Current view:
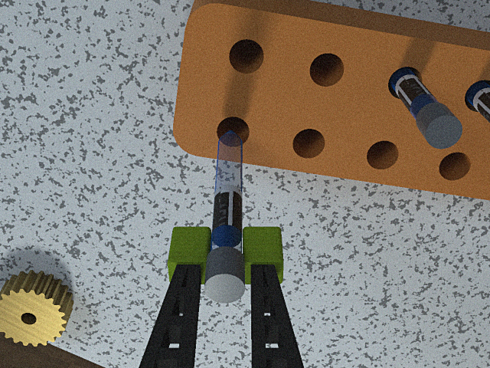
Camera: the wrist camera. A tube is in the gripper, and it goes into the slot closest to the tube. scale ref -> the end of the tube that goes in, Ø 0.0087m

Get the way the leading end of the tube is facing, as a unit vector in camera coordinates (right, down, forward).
[0.00, -0.58, 0.82]
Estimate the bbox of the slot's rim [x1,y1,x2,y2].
[216, 116, 249, 146]
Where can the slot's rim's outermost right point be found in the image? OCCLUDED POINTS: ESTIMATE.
[249, 132]
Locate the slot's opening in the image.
[233, 132]
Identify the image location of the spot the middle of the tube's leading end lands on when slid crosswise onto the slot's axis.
[233, 132]
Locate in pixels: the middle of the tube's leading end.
[230, 132]
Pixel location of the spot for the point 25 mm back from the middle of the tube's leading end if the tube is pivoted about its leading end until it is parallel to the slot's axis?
[230, 162]
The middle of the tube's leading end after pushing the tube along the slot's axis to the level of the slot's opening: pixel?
[230, 132]
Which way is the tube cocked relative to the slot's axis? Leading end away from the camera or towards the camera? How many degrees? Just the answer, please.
7° towards
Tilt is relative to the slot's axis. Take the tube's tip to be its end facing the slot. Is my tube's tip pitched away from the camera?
No.
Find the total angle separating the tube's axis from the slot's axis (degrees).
7
